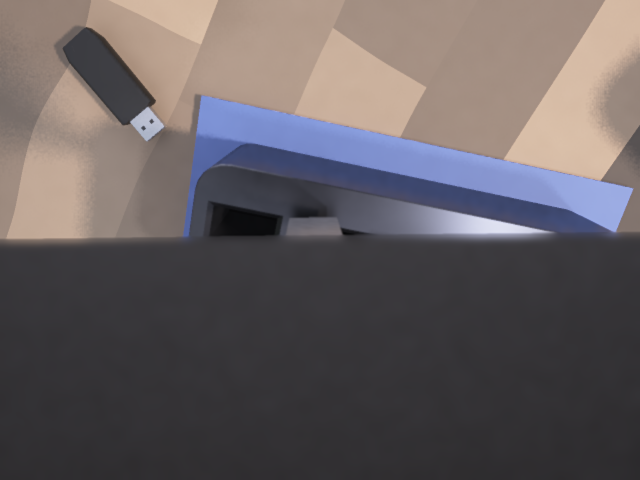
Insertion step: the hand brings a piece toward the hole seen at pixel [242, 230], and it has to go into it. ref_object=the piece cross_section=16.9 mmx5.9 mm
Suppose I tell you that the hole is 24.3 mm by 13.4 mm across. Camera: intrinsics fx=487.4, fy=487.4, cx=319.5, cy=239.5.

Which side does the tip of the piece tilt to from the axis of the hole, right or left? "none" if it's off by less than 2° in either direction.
none
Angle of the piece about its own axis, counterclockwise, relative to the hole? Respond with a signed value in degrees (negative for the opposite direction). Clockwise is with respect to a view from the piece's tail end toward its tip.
12
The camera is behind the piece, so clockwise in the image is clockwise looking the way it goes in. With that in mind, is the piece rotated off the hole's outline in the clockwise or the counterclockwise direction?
It's rotated off in the counterclockwise direction.
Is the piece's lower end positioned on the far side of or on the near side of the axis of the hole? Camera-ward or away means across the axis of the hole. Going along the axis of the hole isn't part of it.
Near side
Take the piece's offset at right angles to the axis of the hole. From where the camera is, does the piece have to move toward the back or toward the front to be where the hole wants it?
back
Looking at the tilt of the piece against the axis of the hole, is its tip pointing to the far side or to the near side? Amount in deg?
Far side, 4°
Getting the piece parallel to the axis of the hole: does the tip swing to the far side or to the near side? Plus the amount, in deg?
Near side, 4°
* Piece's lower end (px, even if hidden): (313, 225)
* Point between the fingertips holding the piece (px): (316, 285)
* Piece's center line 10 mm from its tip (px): (313, 231)
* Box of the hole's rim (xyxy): [207, 206, 277, 253]
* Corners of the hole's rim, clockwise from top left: (212, 206), (277, 219), (271, 253), (207, 240)
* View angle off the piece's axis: 12°
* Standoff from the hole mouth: 6.8 mm
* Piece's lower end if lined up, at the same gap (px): (239, 235)
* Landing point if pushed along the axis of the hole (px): (313, 220)
